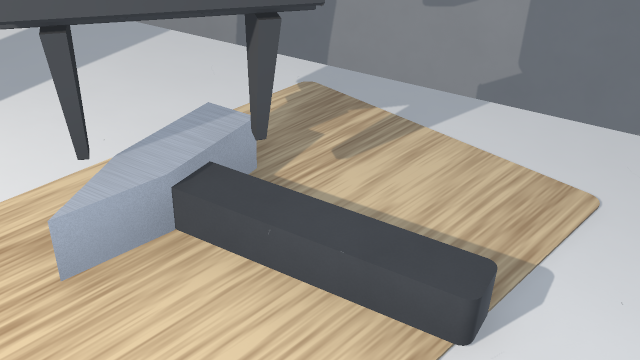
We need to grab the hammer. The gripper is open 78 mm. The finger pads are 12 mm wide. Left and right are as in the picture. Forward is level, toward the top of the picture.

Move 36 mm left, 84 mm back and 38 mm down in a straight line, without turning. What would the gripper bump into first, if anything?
The hammer
